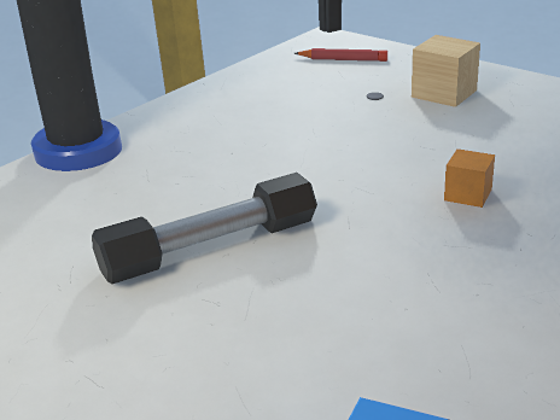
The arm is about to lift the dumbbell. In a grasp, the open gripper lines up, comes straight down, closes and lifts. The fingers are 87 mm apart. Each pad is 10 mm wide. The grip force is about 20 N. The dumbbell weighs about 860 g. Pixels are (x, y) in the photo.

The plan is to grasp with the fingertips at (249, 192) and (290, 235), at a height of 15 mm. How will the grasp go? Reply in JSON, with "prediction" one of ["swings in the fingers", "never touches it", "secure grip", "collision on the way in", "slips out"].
{"prediction": "swings in the fingers"}
